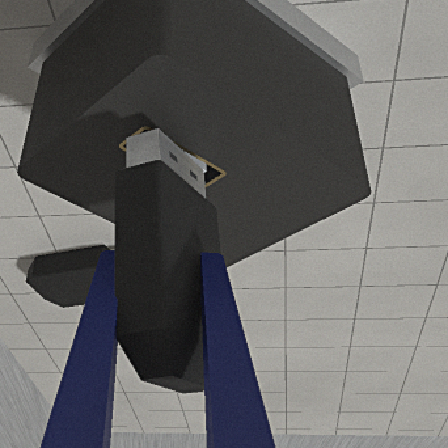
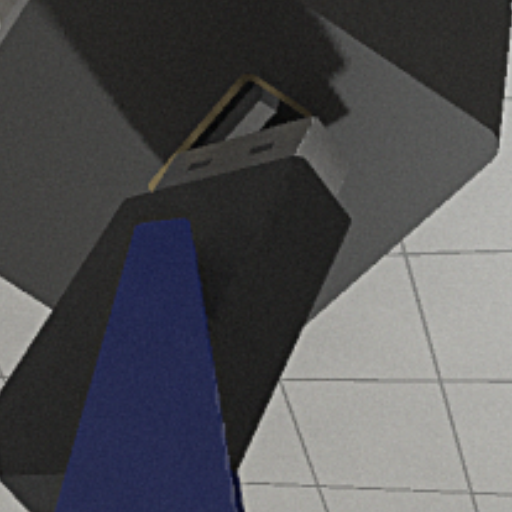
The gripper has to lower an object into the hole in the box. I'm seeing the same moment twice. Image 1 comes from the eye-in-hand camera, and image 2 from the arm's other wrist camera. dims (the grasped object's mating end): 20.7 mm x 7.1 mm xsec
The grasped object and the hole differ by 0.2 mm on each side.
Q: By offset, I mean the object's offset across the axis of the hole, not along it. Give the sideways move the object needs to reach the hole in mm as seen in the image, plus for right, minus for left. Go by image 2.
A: -4 mm
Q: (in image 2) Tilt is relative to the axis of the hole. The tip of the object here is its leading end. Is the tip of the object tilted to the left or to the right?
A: The tip is tilted to the right.
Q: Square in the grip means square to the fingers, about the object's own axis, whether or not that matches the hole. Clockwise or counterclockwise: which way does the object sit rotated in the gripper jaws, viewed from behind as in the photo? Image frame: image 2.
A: Counterclockwise
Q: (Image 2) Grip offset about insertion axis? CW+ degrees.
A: -28°
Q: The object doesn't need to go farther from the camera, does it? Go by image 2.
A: Yes, it does.
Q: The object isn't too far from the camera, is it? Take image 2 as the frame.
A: No, it isn't.
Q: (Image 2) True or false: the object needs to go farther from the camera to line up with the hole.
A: True
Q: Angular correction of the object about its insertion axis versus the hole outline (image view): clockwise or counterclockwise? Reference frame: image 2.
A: counterclockwise
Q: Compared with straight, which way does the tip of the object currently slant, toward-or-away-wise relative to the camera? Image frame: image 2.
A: Toward the camera
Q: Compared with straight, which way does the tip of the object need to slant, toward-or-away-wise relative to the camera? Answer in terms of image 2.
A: Away from the camera
